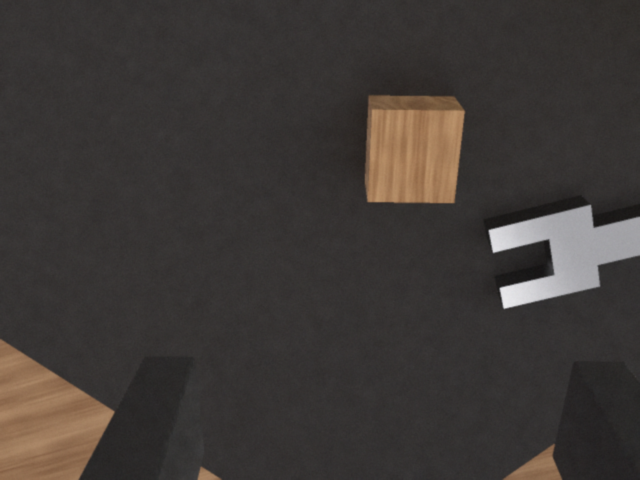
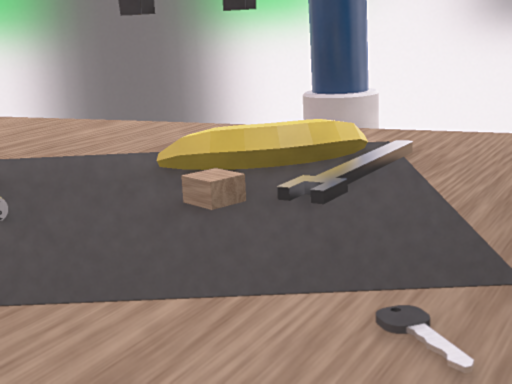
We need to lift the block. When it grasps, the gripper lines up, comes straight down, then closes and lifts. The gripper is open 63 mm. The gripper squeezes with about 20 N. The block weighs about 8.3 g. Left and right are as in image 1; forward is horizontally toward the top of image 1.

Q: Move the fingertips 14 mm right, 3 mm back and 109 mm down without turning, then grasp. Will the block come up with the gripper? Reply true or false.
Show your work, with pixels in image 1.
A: Open fingertips: (301, 189) and (493, 191)
Their height above the table: 8 mm
Way in: clear.
The fingers overlap it by 10 mm from their tips.
Width at the pads: 27 mm
Once gripped, the pads press on it head-on.
Weight: about 8.3 g
Center of mass: (411, 148), 11 mm horizontally from the middle of where it's gripped
The pads can hold that.
Answer: true

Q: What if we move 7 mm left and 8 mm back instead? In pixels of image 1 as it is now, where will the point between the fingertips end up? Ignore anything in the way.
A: (341, 444)

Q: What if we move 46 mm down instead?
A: (366, 278)

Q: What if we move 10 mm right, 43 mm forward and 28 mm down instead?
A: (435, 123)

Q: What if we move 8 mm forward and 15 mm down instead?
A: (376, 323)

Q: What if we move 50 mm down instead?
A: (365, 270)
